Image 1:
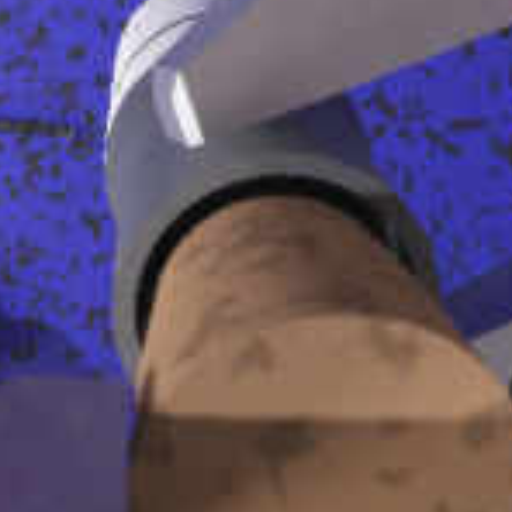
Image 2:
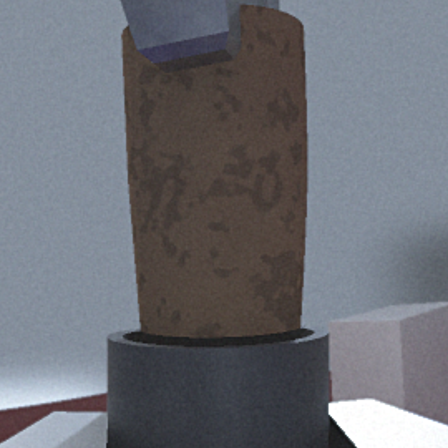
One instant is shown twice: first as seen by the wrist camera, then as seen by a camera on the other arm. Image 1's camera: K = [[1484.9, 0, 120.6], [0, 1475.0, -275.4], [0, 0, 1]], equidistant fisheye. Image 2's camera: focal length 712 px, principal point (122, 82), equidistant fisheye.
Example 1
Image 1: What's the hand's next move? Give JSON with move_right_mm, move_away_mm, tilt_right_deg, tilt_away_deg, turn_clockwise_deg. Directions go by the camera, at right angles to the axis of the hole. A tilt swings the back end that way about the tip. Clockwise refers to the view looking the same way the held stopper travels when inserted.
{"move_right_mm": 0.1, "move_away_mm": 0.3, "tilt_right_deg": 0, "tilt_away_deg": 0, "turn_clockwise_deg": 0}
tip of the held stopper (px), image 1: (276, 310)
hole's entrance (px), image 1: (278, 310)
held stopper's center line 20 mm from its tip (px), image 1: (303, 404)
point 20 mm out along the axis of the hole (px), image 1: (304, 403)
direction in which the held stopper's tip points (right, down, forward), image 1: [0.01, 0.08, 1.00]
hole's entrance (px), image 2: (218, 334)
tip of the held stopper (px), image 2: (220, 328)
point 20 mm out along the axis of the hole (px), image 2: (215, 163)
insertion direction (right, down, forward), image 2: [0.01, 0.97, -0.24]
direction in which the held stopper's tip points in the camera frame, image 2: [0.01, 0.97, -0.24]
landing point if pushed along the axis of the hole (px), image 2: (220, 334)
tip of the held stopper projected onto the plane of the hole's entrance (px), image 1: (275, 307)
